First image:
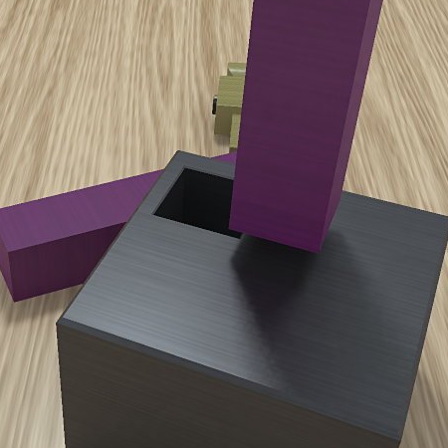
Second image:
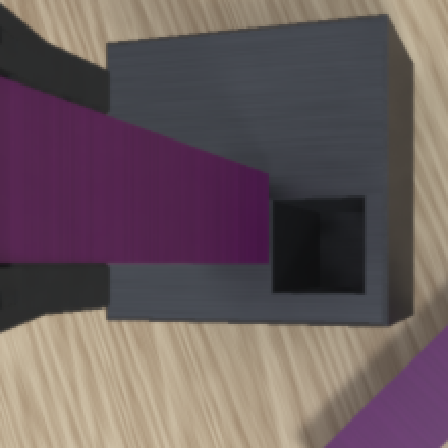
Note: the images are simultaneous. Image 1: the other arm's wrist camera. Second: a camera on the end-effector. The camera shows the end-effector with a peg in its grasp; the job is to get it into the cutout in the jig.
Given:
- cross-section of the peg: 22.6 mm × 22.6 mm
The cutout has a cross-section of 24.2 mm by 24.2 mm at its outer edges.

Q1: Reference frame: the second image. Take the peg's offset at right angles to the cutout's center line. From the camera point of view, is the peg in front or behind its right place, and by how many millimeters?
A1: Behind, 22.6 mm

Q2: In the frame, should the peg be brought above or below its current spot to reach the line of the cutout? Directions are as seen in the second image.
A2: Below

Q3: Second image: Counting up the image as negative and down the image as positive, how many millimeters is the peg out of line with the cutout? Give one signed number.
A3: -3.8 mm
